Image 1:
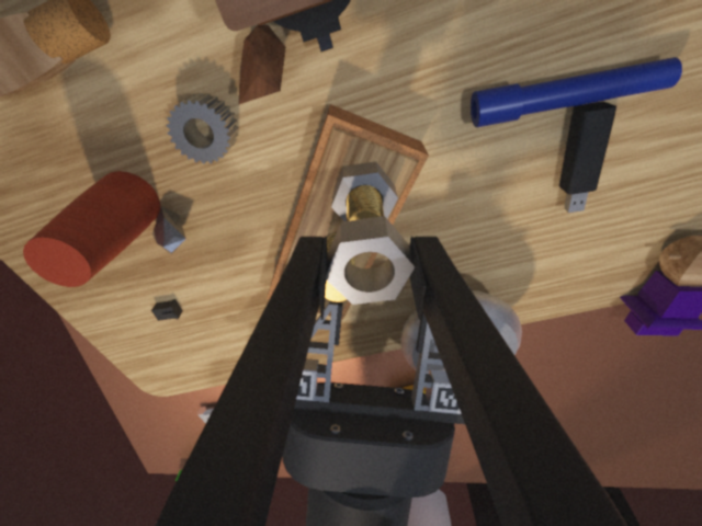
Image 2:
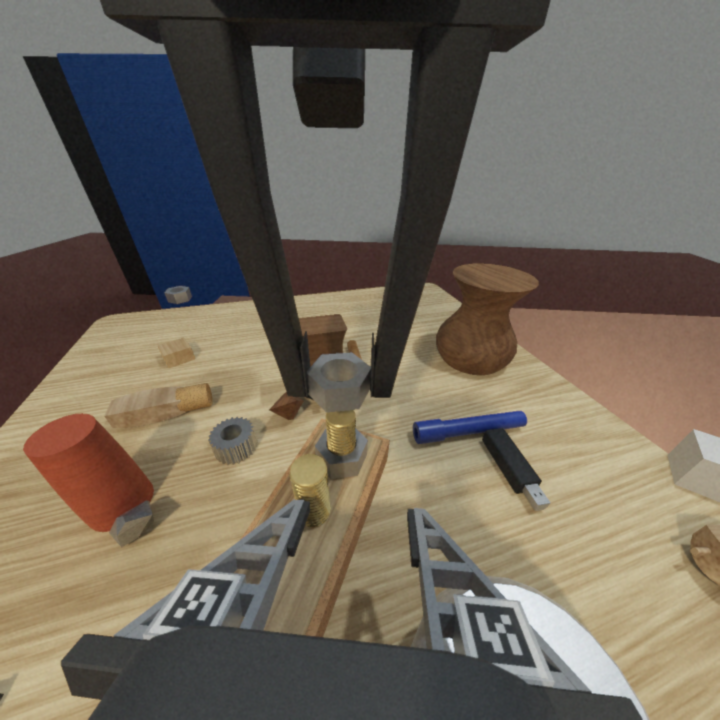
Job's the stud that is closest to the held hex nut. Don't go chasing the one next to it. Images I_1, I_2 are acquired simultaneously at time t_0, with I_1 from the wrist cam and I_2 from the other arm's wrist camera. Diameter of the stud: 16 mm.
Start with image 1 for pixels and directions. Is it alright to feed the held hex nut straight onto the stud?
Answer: Yes. It's lined up and straight, so slide it straight on.

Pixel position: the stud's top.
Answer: (366, 227)

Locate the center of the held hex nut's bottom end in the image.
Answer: (367, 249)

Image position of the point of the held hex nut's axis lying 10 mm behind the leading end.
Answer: (368, 266)

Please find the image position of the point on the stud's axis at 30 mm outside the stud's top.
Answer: (369, 274)

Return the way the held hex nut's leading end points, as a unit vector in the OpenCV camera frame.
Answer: [0.00, -0.58, 0.81]

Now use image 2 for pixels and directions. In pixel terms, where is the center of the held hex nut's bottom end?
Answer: (340, 392)

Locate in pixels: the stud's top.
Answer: (340, 414)

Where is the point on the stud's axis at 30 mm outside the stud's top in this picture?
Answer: (339, 368)

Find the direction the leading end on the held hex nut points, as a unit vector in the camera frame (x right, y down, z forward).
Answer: [-0.02, 0.81, 0.58]

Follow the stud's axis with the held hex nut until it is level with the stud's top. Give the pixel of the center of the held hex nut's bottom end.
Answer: (340, 414)

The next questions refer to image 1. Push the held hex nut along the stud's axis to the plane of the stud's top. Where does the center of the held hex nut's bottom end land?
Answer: (366, 227)
